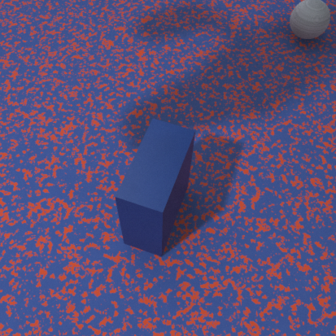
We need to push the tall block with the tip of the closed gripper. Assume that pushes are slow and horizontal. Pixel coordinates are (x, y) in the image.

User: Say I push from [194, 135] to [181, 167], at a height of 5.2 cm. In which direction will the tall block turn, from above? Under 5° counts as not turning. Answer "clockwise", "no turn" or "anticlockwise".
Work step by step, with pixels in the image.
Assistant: In the image, it goes mostly down.
The center of mass is at [157, 190]. Projected to the push's height, it's at [157, 183].
The push's line passes right of the center of mass.
Pushing down, right of the center of mass, turns it clockwise.
Answer: clockwise
